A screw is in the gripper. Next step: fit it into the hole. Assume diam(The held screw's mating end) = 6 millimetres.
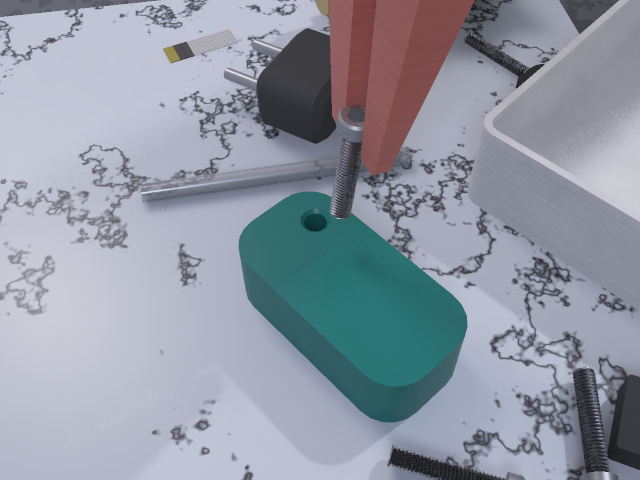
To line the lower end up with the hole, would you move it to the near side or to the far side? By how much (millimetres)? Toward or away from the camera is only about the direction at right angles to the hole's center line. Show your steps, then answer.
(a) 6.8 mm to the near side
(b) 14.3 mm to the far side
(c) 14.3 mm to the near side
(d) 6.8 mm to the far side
Lower end at x=340, y=212, hole at x=315, y=220
Gap along the axis ≈ 12.1 mm
Pushed straight in, it lands at x=339, y=238
Its miss has a component of 18.5 px to the near side
Scale that way ≈ 2.74 px/mm
Offset = 18.5 / 2.74 = 6.8 mm
Final answer: d
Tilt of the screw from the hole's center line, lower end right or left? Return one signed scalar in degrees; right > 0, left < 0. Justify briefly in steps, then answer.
Lower end at x=340, y=212
30 mm back along its center line: x=355, y=128
If it were straight, that would be at x=341, y=132
The difference has a component of 13.7 px right
At about 4.16 px/mm, that's 13.7 / 4.16 = 3.3 mm
Its upper end leans asin(3.3 / 30) = 6° that way, so its lower end points left
Final answer: -6
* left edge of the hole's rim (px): x=304, y=220
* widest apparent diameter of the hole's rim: 23 px
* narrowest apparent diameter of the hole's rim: 18 px
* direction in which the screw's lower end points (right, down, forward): [-0.10, 0.63, 0.77]
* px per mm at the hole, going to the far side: 2.7
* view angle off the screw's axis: 43 degrees
